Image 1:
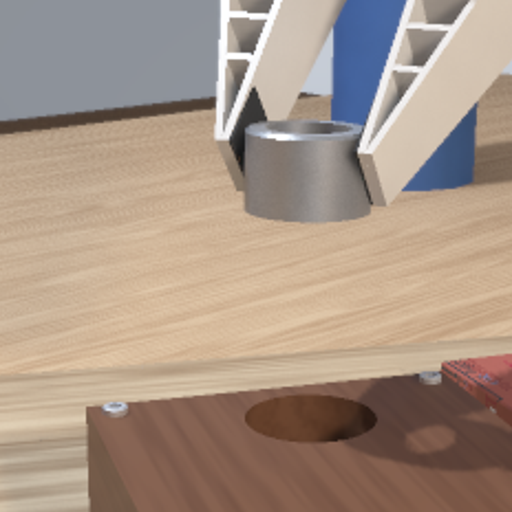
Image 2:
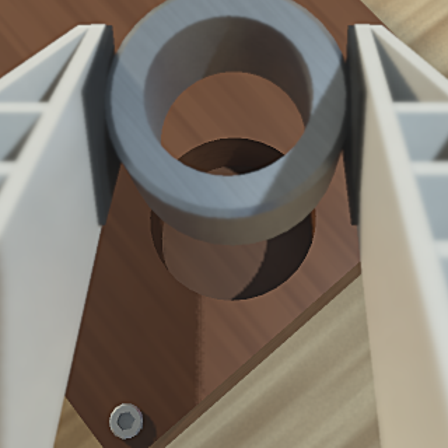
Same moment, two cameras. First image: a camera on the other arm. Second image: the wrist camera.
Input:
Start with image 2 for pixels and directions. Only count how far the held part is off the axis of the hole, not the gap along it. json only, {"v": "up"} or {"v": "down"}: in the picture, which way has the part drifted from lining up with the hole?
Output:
{"v": "down"}
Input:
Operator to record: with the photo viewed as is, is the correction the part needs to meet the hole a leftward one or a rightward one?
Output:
Leftward
